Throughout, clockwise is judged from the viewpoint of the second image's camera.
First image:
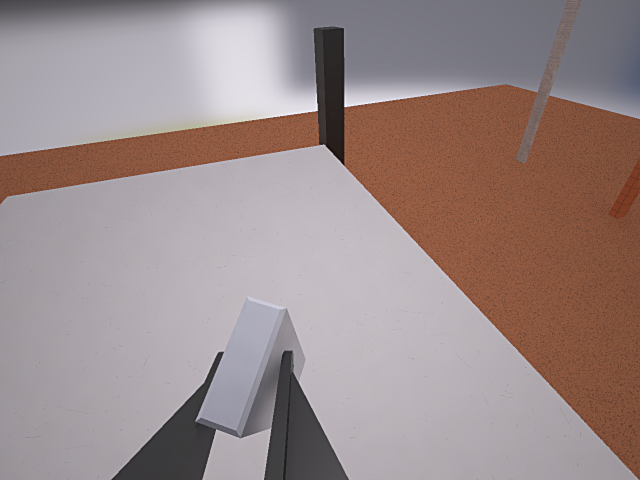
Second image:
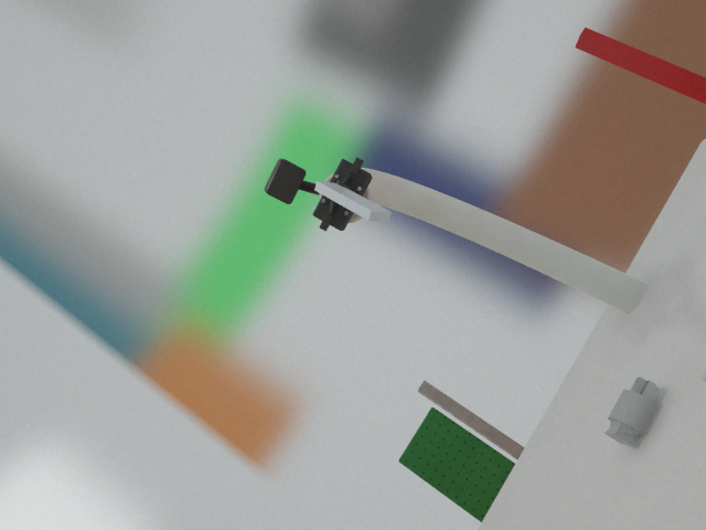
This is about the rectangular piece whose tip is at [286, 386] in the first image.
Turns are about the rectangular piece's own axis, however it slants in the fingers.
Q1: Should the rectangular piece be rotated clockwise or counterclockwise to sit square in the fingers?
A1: Clockwise
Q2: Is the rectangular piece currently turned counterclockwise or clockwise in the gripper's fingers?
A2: Counterclockwise
